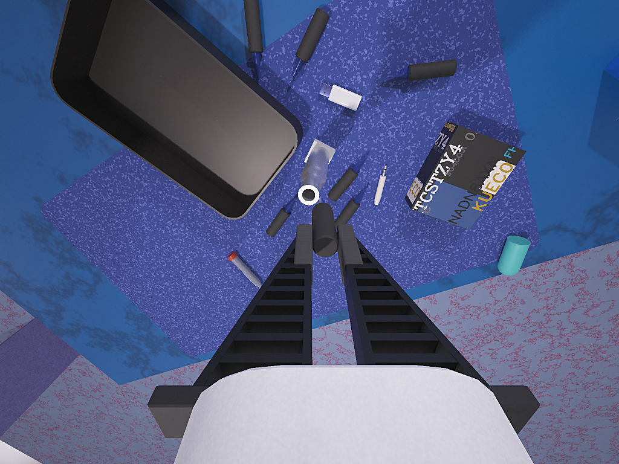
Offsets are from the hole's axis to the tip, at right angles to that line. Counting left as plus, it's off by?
-10.2 mm
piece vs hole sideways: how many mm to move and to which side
10.2 mm, left
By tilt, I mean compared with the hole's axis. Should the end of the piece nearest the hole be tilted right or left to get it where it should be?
right
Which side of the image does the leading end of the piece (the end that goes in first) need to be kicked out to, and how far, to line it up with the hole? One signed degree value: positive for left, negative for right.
-6°
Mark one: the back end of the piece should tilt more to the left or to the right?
left
